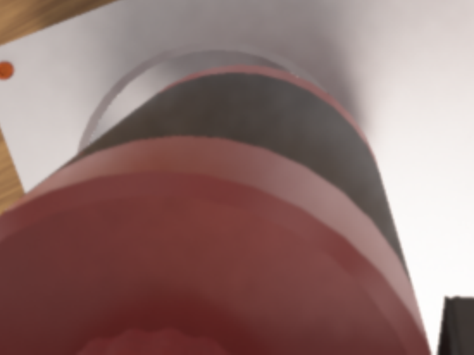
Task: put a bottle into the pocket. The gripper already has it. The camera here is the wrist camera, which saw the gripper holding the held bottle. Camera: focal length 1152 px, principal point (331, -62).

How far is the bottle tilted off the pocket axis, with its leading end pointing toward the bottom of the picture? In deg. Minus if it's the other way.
0
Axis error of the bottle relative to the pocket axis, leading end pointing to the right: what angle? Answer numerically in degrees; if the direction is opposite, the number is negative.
0
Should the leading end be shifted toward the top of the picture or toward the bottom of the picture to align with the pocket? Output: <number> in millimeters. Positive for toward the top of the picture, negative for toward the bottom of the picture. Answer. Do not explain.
-0.1
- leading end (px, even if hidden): (242, 206)
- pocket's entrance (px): (217, 186)
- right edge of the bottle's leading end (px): (374, 206)
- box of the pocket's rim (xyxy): [81, 50, 353, 323]
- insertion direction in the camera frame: [-0.01, 0.03, 1.00]
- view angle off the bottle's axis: 12 degrees
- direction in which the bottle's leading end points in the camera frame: [-0.01, 0.03, 1.00]
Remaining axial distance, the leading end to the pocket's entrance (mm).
Unclear from nearly end-on: roughly 15 to 42 mm. A look from the side would settle it.
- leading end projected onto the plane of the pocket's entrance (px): (249, 185)
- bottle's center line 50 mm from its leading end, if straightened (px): (221, 269)
